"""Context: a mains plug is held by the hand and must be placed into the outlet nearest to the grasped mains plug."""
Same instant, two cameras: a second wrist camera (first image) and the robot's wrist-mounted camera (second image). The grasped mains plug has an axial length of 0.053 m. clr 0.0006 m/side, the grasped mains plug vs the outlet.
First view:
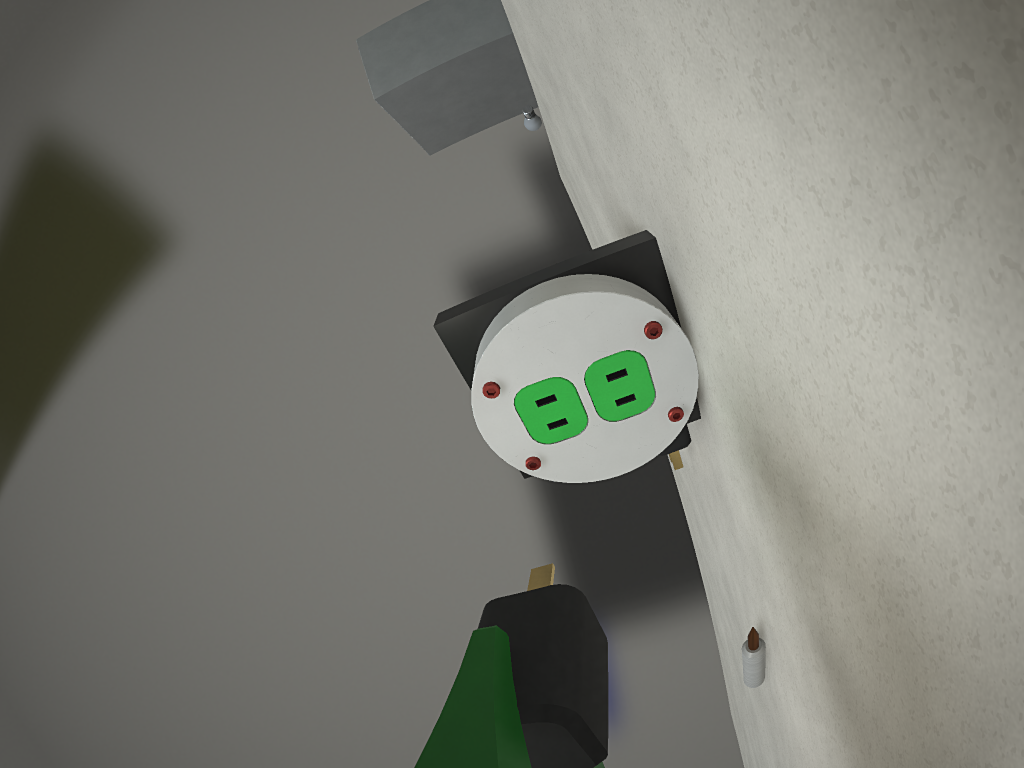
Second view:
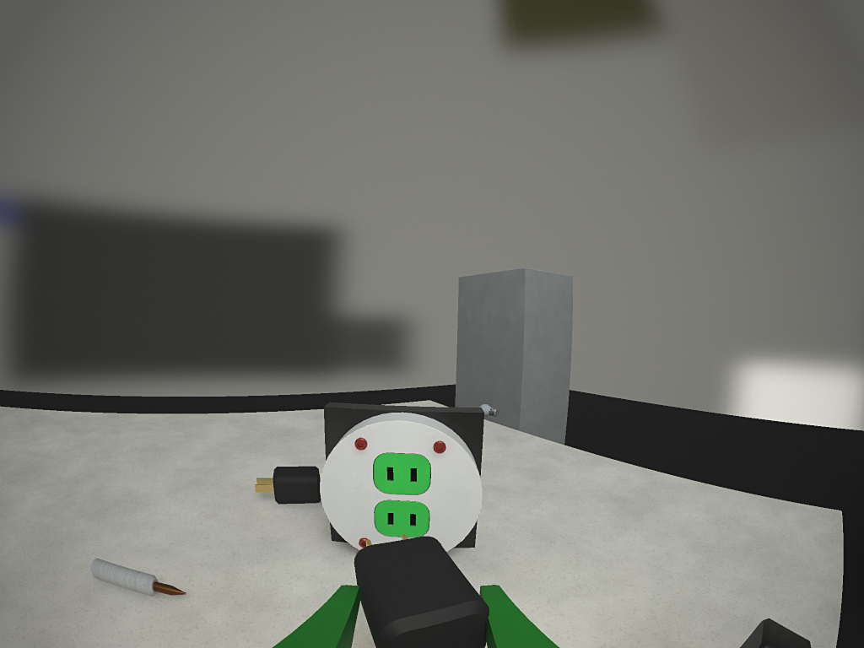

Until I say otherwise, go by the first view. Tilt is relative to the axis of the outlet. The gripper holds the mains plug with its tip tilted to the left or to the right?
The tip is tilted to the right.
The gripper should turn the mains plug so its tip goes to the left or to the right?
So the tip goes to the left.
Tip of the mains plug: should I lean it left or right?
Left.
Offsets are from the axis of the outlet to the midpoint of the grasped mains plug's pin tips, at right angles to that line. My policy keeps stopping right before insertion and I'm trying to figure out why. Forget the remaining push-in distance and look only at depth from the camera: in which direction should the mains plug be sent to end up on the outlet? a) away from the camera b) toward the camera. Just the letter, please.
b
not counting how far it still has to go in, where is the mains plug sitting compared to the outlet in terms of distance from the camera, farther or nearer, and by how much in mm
farther, 1.7 mm
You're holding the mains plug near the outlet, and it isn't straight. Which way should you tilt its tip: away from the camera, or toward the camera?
toward
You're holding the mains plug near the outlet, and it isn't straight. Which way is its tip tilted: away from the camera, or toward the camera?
away
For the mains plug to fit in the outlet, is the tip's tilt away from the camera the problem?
Yes
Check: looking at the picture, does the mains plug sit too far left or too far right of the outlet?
Too far left
